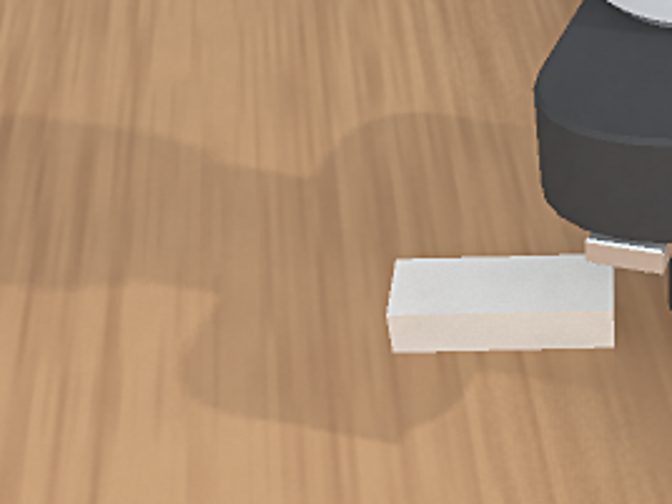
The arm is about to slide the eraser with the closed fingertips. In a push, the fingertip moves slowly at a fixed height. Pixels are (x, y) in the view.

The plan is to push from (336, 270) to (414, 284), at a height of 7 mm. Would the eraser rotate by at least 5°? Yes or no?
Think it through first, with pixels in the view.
In the view, it goes mostly right.
The center of mass is at (504, 302).
The push's line passes through the center of mass.
Pushing right, through the center of mass, slides it with almost no turn.
Answer: No
